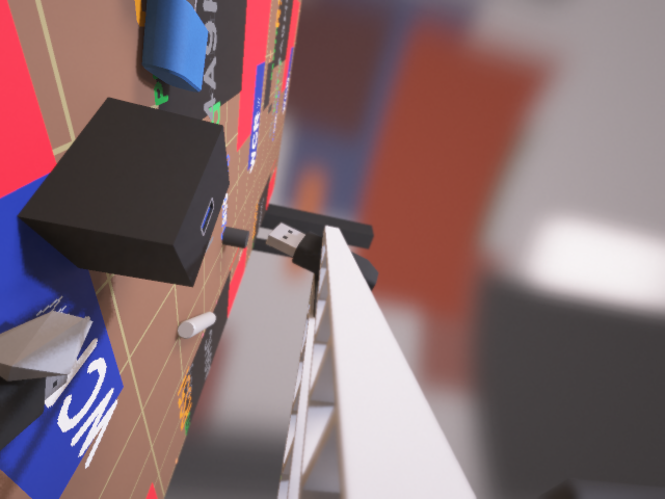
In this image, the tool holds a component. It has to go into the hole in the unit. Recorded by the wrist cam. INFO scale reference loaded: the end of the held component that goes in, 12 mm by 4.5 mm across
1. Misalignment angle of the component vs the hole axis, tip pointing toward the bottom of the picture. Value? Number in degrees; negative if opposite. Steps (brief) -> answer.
Tip at (273, 232)
30 mm back along its center line: (340, 265)
If it were straight, that would be at (345, 247)
The difference has a component of 18.9 px toward the bottom of the picture
At about 2.46 px/mm, that's 18.9 / 2.46 = 7.7 mm
Its rear end leans asin(7.7 / 30) = 15° that way, so its tip points toward the top of the picture
Final answer: -15
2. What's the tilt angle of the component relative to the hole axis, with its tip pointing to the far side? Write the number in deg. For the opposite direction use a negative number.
10
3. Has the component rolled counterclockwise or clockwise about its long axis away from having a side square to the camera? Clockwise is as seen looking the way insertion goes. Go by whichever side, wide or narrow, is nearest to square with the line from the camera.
counterclockwise
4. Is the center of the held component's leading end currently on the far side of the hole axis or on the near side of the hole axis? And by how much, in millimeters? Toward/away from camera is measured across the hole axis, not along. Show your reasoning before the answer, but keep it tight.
Tip at (273, 232), hole at (207, 216)
Gap along the axis ≈ 25.0 mm
Pushed straight in, it lands at (209, 219)
Its miss has a component of 2.2 px to the far side
Scale that way ≈ 0.71 px/mm
Offset = 2.2 / 0.71 = 3.1 mm
Final answer: far side, 3.1 mm
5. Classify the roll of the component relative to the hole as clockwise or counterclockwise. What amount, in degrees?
clockwise, 27°
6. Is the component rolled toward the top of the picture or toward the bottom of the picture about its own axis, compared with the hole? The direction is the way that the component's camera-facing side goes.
up
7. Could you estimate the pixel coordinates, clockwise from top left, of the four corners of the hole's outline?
(211, 199), (213, 207), (203, 234), (201, 226)
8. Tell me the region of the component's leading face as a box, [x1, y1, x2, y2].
[265, 222, 280, 243]
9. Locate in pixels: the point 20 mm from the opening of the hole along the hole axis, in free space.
(260, 227)
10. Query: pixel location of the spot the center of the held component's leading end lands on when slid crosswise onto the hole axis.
(273, 229)
